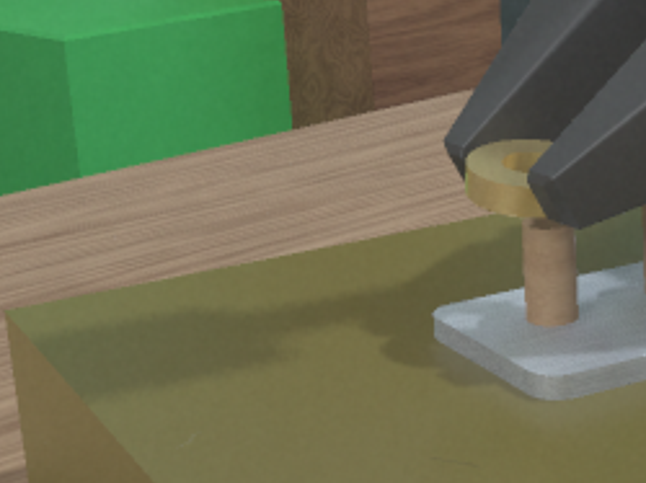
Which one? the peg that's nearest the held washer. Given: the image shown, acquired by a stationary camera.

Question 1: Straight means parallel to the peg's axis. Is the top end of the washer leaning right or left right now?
Right
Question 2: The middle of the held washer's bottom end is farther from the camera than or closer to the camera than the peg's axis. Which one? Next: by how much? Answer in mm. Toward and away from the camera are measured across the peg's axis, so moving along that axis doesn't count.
2.2 mm farther
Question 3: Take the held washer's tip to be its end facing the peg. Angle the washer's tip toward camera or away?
toward
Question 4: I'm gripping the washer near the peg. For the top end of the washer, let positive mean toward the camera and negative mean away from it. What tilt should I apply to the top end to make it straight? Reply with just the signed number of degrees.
-8.1
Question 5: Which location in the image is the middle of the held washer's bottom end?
(529, 193)
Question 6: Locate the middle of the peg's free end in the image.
(548, 221)
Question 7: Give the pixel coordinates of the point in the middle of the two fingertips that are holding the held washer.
(503, 187)
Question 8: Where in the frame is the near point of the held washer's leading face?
(529, 218)
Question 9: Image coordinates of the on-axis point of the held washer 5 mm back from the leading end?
(530, 165)
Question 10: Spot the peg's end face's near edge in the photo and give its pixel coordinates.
(548, 229)
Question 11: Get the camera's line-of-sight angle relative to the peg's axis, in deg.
74.3
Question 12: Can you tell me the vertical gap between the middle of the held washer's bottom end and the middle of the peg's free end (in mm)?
4.4
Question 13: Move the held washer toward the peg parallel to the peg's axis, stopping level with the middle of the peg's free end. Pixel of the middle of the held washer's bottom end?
(530, 219)
